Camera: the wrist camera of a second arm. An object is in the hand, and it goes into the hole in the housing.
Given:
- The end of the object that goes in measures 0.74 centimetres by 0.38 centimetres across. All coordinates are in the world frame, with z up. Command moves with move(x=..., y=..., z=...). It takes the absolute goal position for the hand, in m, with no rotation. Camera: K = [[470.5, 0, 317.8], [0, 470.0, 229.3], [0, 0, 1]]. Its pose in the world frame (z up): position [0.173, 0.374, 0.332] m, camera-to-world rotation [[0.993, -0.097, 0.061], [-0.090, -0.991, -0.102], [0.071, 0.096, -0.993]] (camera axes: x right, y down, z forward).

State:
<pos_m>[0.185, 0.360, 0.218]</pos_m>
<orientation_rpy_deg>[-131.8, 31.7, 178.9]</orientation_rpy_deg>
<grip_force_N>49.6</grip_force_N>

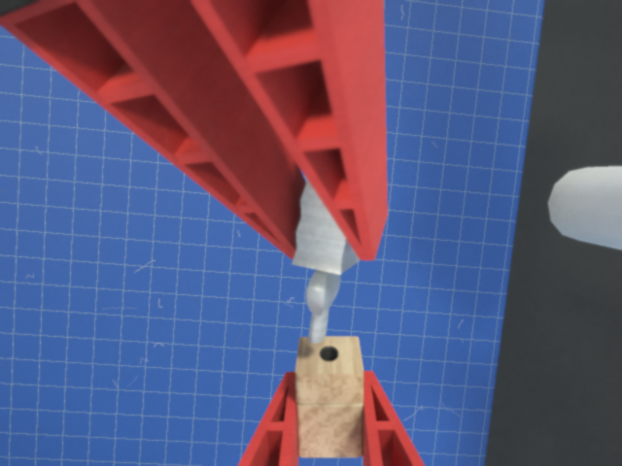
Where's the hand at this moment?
[0.185, 0.360, 0.218]
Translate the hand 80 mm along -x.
move(x=0.105, y=0.360, z=0.218)
